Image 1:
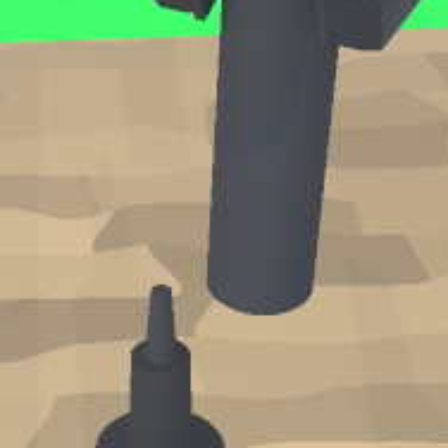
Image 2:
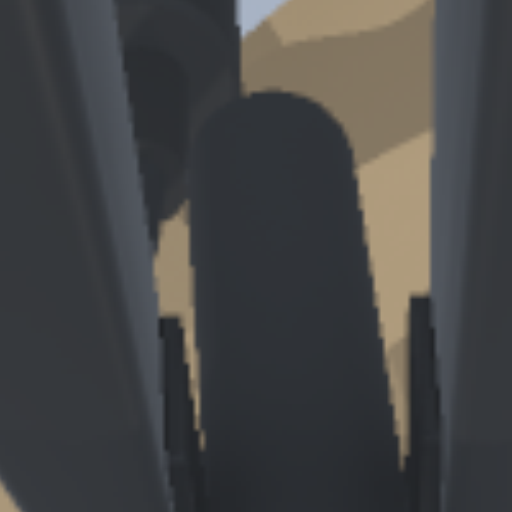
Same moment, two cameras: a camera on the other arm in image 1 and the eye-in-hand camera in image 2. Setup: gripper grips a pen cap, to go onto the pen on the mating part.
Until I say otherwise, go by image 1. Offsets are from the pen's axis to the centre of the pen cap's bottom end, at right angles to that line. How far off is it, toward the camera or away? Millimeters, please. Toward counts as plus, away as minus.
-1 mm
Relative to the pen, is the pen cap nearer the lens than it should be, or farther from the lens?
Farther
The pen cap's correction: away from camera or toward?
Toward the camera.
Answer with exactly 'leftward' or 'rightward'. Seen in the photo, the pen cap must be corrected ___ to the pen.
leftward
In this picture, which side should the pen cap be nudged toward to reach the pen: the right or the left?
It should be nudged toward the left.
